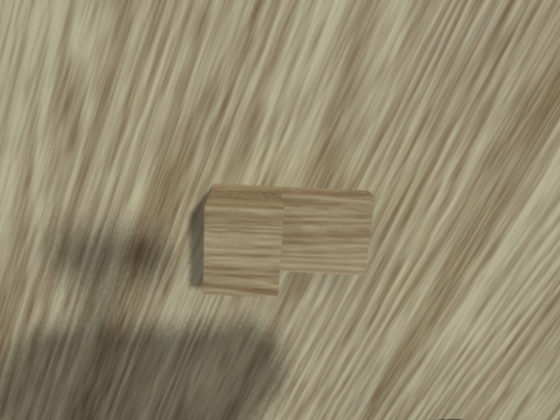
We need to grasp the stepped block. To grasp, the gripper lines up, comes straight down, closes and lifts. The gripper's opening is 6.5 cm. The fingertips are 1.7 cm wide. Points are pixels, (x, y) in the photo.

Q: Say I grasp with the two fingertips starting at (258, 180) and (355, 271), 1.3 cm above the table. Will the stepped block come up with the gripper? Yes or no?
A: No
